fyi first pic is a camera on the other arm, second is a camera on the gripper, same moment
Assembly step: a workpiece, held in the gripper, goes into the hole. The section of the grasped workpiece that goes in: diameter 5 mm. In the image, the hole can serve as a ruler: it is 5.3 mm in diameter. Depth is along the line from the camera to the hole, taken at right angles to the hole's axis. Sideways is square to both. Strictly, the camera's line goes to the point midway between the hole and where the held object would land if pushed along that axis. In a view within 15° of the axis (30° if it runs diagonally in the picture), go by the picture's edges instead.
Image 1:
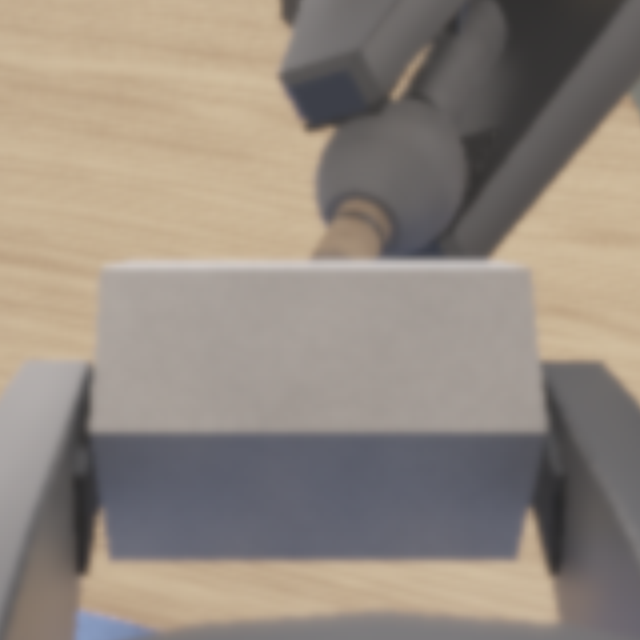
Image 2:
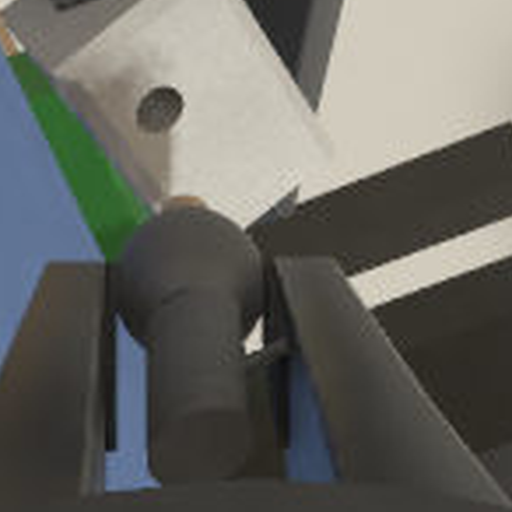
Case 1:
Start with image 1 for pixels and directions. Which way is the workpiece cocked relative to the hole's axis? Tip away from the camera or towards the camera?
towards
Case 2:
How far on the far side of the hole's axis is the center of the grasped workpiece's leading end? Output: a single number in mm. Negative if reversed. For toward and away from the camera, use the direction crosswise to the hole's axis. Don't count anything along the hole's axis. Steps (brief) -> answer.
Image 1: tip at (335, 272), hole at (379, 347)
Image 2: tip at (184, 217), hole at (159, 110)
Let g be the gap along the axis, d the offset away from image 1's camera, and s the offset to the right in image 1
s ≈ -3.5 mm
In image 1 it looks 6.6 mm out along the axis: 0.83 g - 0.55 d - 0.01 s = 6.6
In image 2 it looks -5.5 mm across the axis (right is positive): -0.99 d + 0.17 s = -5.5
Solving: g = 11.2 mm, d = 5.0 mm
Answer: 5.0
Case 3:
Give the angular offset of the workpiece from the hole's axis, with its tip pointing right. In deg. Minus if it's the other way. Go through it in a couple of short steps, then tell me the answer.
Tip at (335, 272)
30 mm back along its center line: (438, 95)
If it were straight, that would be at (328, 12)
The difference has a component of 107.9 px right
At about 10.54 px/mm, that's 107.9 / 10.54 = 10.2 mm
Its back end leans asin(10.2 / 30) = 20° that way, so its tip points left
Answer: -20
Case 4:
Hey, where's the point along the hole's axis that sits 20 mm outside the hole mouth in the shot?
(372, 153)
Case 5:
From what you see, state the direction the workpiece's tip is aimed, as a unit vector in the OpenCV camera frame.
[-0.36, 0.60, -0.72]
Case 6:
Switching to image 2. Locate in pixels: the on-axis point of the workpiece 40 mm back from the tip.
(199, 429)
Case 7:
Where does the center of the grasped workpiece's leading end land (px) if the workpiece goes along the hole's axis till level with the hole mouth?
(135, 162)
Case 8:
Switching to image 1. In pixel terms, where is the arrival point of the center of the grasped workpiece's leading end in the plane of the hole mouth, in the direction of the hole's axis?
(337, 382)
